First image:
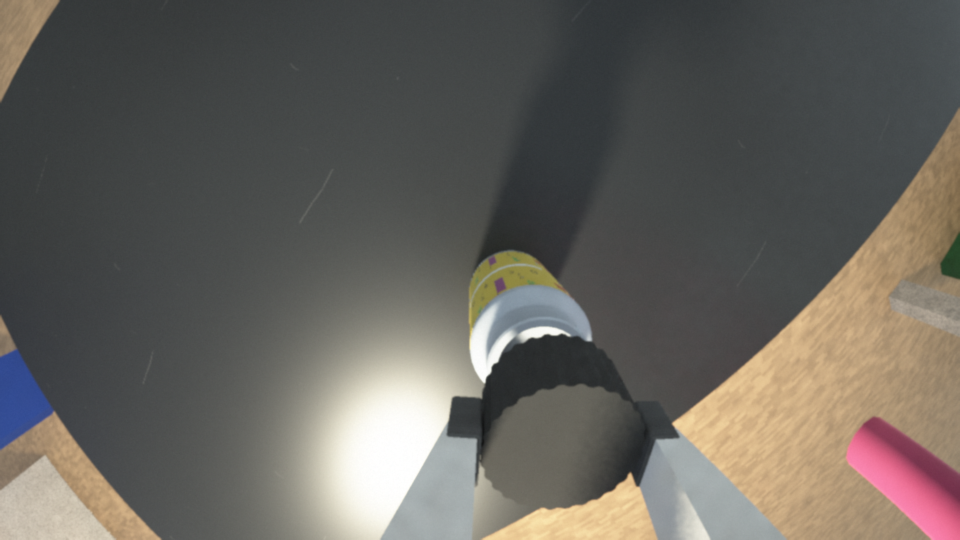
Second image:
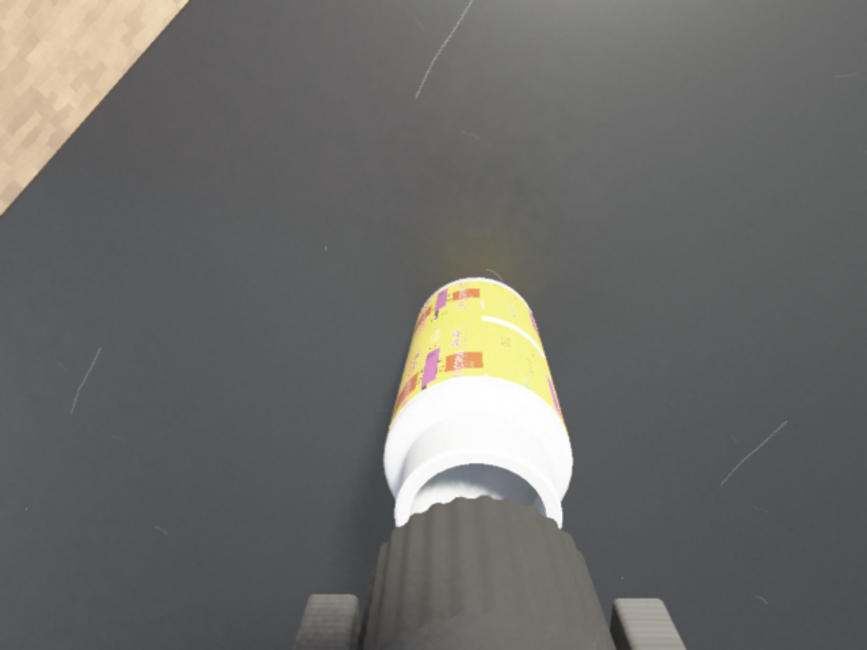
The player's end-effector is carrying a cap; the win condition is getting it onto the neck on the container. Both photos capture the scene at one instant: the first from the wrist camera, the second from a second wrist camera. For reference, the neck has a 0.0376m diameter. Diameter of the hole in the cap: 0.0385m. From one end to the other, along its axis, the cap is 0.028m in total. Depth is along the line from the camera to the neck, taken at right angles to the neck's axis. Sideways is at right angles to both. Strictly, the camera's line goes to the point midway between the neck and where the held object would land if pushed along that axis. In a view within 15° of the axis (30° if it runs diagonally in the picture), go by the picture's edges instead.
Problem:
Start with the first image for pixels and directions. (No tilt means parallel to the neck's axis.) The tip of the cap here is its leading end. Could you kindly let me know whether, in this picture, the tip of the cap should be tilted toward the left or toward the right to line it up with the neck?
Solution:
The tip should be tilted toward the left.
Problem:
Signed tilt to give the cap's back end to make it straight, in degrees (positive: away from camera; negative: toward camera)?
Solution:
-3°
